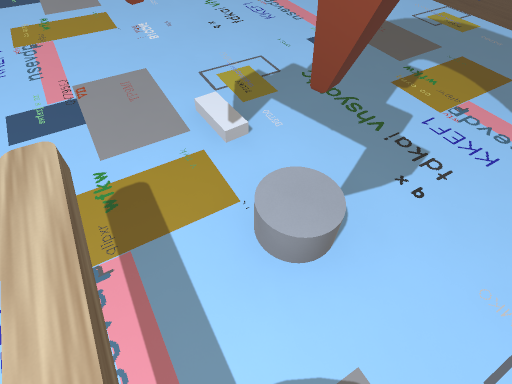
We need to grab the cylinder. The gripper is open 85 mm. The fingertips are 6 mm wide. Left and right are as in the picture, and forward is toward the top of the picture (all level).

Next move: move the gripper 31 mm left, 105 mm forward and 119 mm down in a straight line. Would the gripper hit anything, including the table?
Yes
